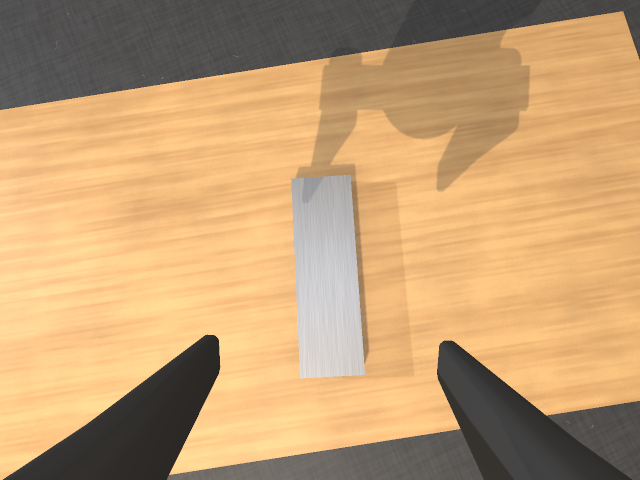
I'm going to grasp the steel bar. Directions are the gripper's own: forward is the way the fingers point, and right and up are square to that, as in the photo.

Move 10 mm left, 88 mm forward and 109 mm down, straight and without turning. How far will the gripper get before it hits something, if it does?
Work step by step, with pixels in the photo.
Path of the gripper's tip: (327, 356) to (311, 435)
Height above the table: 115 mm to -5 mm
After 133 mm, a finger hits the table at (374, 443).
Answer: About 133 mm
